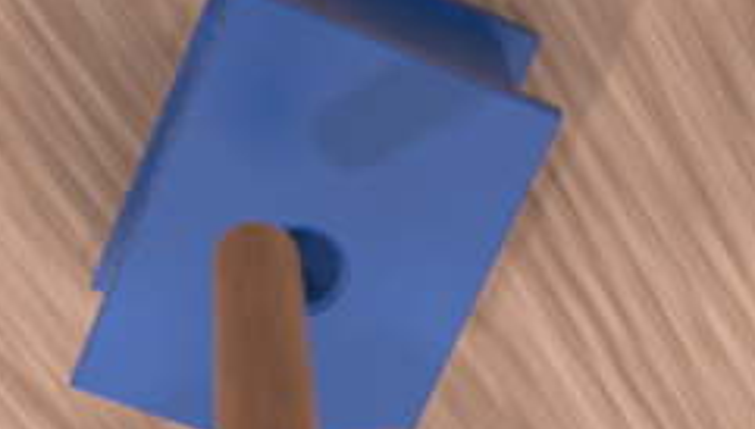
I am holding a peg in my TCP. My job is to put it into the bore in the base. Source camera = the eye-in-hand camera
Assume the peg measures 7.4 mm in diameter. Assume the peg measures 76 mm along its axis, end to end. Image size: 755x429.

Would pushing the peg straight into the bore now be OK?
No. Tilt the peg's back end 2° to the left and 4° further from the camera, pivoting on its tip. Shift the peg 3.8 mm to the right and 8.9 mm further from the camera. Then slide it straight in.
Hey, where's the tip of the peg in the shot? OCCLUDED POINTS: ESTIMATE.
[256, 257]
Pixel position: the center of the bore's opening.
[297, 270]
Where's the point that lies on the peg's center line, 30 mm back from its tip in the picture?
[264, 381]
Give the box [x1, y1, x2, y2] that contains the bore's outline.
[254, 231, 340, 309]
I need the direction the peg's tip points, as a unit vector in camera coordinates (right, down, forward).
[-0.25, -0.38, 0.89]
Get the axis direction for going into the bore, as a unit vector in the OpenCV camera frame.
[-0.20, -0.44, 0.87]
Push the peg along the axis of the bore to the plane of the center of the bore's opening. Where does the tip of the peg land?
[260, 183]
